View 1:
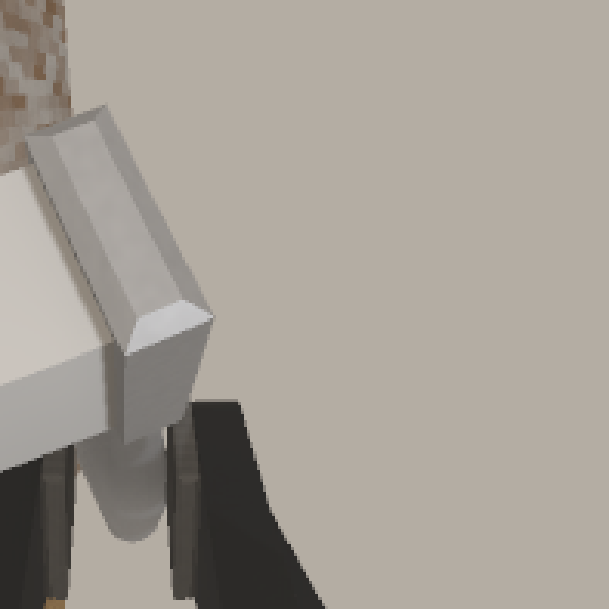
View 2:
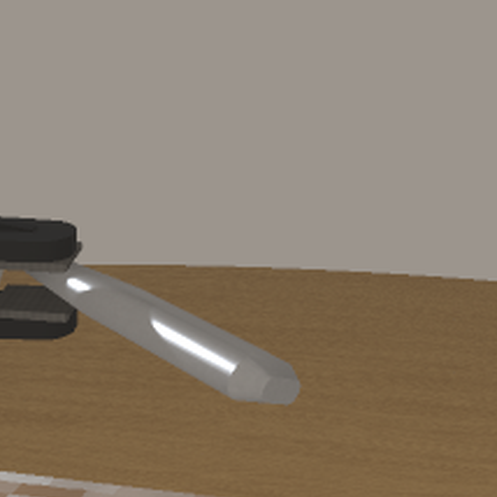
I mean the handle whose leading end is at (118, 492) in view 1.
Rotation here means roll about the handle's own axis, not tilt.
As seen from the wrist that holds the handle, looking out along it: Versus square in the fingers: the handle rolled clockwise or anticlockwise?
Anticlockwise
